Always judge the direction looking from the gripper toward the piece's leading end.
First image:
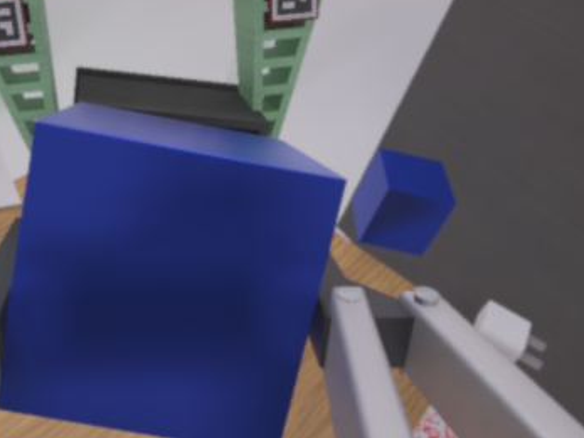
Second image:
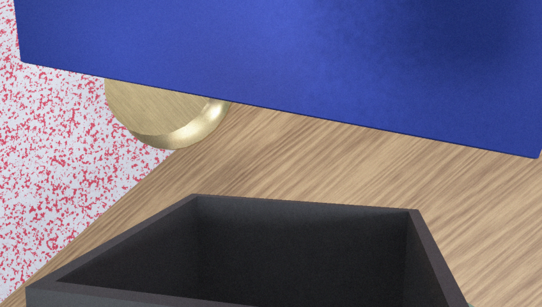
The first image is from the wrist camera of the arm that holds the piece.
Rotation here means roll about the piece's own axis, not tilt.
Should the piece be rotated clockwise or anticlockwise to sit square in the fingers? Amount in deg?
11° anticlockwise
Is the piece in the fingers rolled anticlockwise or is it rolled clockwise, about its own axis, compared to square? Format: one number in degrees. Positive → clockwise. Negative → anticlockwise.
+11
